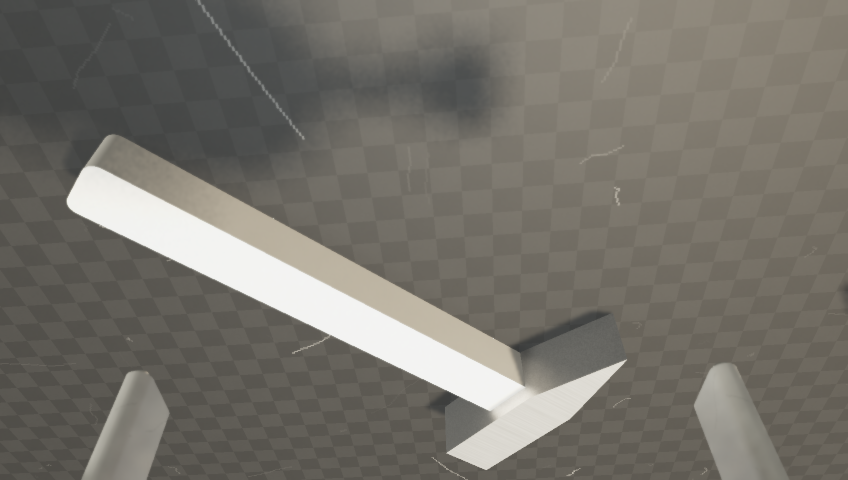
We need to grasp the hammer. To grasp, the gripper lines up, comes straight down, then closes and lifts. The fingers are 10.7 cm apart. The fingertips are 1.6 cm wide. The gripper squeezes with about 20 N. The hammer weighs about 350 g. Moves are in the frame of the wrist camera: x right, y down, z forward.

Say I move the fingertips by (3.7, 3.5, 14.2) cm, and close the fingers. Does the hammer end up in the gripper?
Yes
